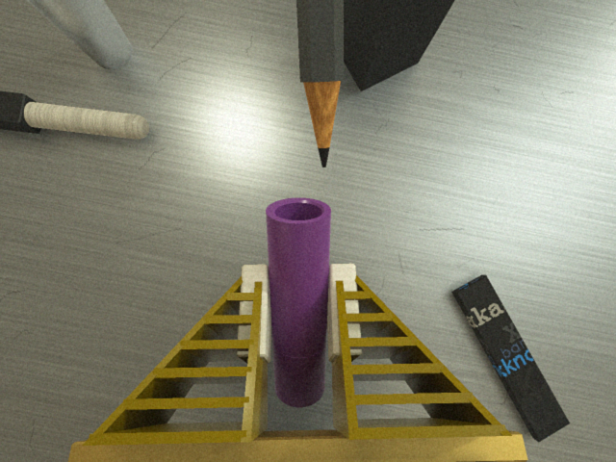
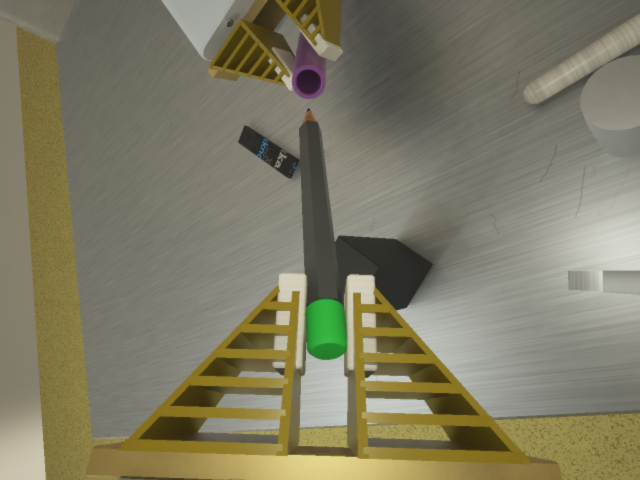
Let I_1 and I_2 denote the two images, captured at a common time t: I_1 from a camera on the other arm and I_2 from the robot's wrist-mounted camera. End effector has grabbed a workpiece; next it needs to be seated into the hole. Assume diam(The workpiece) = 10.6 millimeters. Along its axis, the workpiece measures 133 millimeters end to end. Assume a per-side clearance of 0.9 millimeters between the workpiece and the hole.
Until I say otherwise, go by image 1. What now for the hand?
Swing the workpiece's back end 3 degrees to the right and 3 degrees toward the viewer, pivoting on its leading end. Move the workpiece 6.7 mm to the left and 6.6 mm toward the viewer. Then push it straight in.
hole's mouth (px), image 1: (298, 209)
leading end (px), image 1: (324, 166)
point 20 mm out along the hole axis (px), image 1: (297, 132)
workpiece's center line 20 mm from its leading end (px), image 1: (322, 86)
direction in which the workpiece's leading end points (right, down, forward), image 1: [0.04, 0.92, 0.40]
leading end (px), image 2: (308, 109)
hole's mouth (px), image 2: (308, 82)
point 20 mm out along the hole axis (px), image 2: (307, 100)
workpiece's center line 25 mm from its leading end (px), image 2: (310, 134)
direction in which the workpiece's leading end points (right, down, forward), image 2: [-0.06, -0.70, 0.71]
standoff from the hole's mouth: 9.6 mm
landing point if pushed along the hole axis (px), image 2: (309, 100)
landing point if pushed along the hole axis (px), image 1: (323, 200)
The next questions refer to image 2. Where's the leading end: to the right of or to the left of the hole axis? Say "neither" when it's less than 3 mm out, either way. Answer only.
neither
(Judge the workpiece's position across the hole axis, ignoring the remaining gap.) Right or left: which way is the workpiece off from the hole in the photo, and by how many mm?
Right, 0.9 mm
